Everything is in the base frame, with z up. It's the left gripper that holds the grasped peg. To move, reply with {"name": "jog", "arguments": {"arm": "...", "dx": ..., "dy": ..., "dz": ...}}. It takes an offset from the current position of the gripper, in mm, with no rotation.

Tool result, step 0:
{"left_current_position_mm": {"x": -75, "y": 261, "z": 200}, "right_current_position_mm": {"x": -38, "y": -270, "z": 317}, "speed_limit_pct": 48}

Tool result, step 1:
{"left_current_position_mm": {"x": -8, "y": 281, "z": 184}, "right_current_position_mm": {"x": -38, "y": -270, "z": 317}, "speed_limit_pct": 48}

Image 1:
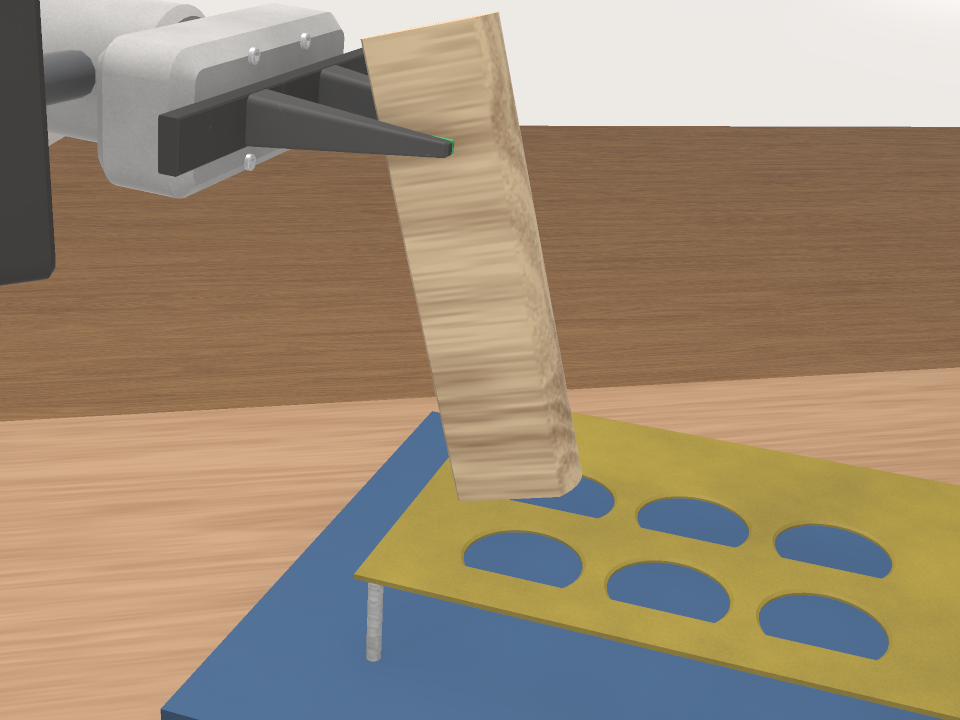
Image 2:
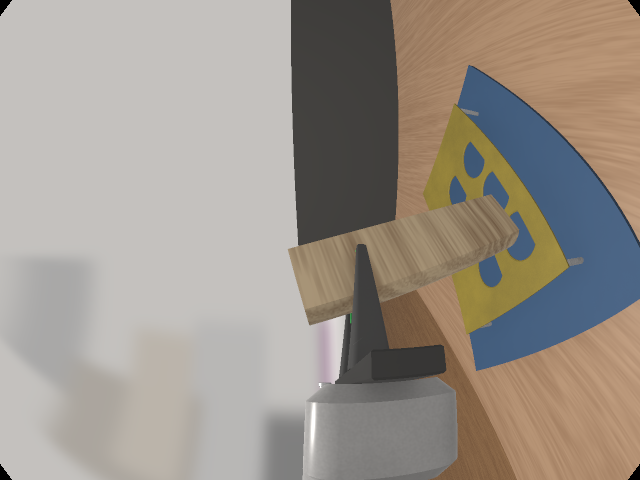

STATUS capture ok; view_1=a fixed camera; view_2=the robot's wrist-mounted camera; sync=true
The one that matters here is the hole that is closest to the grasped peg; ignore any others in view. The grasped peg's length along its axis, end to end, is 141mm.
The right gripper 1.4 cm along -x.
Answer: {"name": "jog", "arguments": {"arm": "right", "dx": -14, "dy": 0, "dz": 0}}
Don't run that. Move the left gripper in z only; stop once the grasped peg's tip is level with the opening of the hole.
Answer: {"name": "jog", "arguments": {"arm": "left", "dx": 0, "dy": 0, "dz": -36}}
